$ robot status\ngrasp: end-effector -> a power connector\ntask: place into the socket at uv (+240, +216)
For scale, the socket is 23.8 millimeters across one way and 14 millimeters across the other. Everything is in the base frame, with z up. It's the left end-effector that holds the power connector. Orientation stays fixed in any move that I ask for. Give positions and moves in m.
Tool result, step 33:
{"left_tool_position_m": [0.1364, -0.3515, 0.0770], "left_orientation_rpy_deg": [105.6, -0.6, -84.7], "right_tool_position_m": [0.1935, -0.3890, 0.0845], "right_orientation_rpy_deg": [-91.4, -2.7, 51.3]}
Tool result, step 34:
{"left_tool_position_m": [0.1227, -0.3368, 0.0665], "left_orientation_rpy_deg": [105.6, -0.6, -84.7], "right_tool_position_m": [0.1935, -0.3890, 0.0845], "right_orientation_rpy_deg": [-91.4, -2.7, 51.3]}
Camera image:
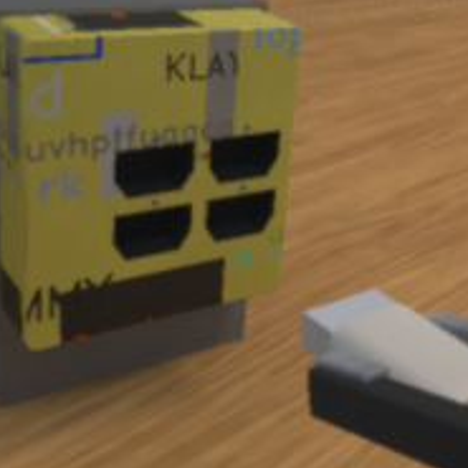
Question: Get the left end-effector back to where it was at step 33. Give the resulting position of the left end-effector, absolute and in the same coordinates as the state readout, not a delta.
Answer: [0.1364, -0.3515, 0.0770]
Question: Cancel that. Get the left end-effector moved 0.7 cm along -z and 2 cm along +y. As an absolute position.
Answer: [0.1227, -0.3168, 0.0595]
